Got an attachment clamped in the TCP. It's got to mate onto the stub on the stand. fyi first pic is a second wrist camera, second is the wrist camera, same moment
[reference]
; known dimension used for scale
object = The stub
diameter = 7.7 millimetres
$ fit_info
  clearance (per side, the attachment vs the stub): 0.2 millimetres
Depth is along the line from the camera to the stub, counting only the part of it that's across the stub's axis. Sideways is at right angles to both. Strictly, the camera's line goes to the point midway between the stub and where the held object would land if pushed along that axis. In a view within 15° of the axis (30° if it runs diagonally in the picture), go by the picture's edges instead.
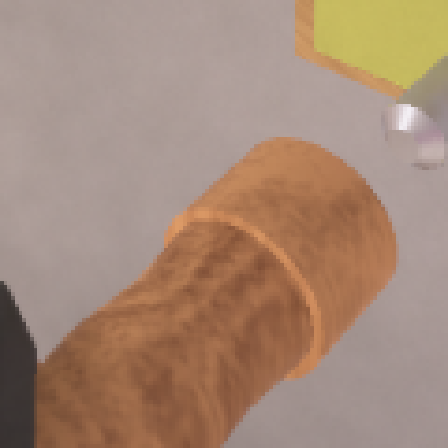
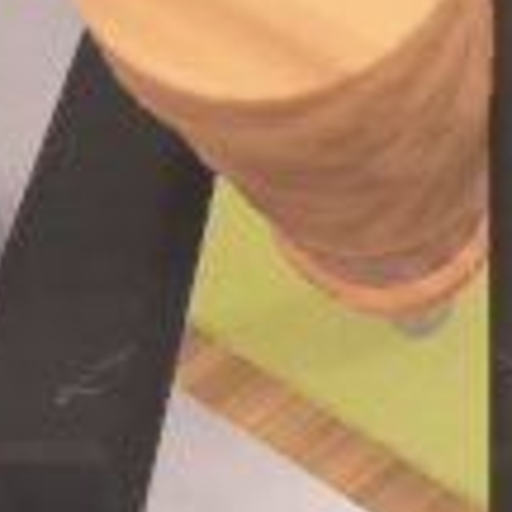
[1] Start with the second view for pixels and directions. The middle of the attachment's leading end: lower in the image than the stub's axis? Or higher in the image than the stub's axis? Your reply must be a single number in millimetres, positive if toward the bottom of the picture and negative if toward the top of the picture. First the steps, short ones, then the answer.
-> Leading end at [392, 195], stub at [400, 242]
Gap along the axis ≈ 13.7 mm
Pushed straight on, it lands at [400, 221]
Its miss has a component of 20.9 px toward the top of the picture
Scale that way ≈ 12.41 px/mm
Offset = 20.9 / 12.41 = 1.7 mm
Final answer: -1.7
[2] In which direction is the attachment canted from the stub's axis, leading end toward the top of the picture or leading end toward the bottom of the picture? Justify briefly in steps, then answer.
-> Leading end at [392, 195]
50 mm back along its center line: [343, 76]
If it were straight, that would be at [345, 35]
The difference has a component of 40.9 px toward the bottom of the picture
At about 19.32 px/mm, that's 40.9 / 19.32 = 2.1 mm
Its back end leans asin(2.1 / 50) = 2° that way, so its leading end points toward the top of the picture
Final answer: up
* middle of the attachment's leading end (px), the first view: [317, 216]
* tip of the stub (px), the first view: [403, 145]
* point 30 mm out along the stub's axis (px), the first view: [229, 313]
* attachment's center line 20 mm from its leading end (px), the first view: [198, 336]
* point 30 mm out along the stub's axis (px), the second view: [380, 181]
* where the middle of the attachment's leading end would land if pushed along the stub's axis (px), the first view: [390, 146]
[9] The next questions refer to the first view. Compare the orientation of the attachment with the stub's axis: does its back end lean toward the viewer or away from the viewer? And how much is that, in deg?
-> 2° toward
